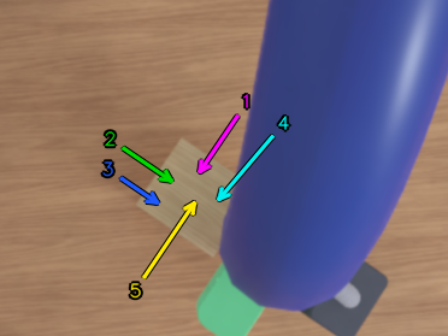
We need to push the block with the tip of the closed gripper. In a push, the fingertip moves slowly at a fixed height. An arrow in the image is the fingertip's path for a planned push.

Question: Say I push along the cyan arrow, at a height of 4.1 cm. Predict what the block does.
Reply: It slides, and turns clockwise by about 15° (seen from above).
